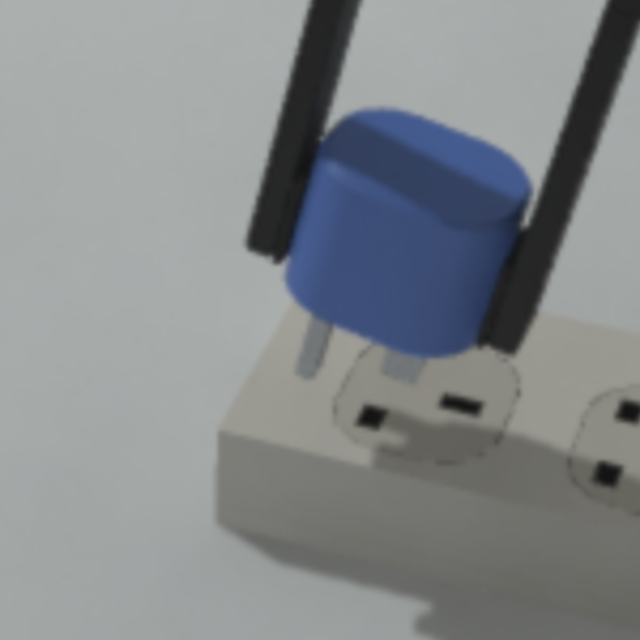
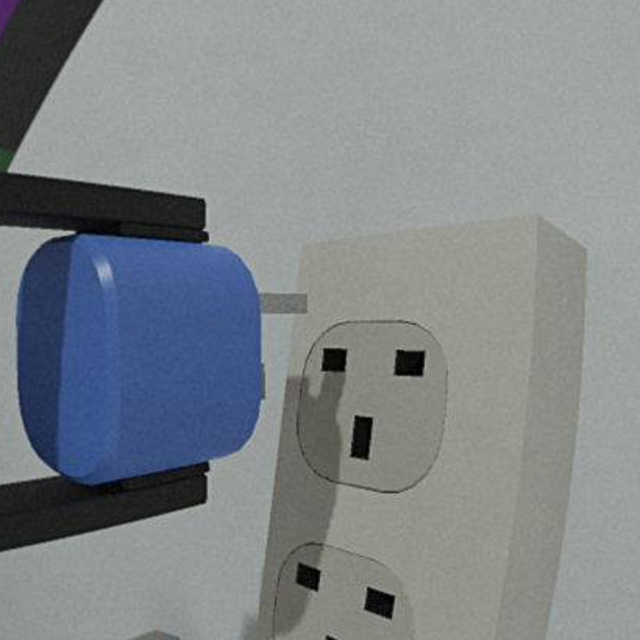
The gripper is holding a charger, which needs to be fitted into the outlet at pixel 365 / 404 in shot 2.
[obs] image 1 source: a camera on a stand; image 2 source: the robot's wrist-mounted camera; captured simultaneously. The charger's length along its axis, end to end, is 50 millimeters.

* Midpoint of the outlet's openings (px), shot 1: [427, 397]
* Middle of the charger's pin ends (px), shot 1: [366, 362]
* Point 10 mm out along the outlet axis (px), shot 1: [430, 361]
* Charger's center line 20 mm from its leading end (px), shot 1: [390, 285]
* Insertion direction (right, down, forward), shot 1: [-0.05, 0.80, 0.60]
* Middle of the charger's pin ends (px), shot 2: [260, 346]
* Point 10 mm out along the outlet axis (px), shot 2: [334, 400]
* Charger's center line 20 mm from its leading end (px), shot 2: [189, 351]
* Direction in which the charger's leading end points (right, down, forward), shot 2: [0.68, 0.00, 0.73]
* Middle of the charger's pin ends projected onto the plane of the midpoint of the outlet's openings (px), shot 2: [319, 357]
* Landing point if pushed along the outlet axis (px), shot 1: [362, 430]

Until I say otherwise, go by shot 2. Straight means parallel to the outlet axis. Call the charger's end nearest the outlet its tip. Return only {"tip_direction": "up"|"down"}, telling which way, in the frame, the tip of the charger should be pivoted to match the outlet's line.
{"tip_direction": "down"}

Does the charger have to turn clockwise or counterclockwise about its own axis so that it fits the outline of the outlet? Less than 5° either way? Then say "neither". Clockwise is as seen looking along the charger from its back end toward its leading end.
neither

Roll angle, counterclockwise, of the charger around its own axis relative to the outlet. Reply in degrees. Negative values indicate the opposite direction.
-1

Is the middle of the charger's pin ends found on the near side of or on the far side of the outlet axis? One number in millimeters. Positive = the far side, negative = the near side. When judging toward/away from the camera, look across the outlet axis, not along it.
16.6

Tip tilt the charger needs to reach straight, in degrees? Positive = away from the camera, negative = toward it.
-6°

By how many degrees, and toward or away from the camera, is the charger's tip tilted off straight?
6 degrees, away from the camera.

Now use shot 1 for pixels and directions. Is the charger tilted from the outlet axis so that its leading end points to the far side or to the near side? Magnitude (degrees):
3° to the near side
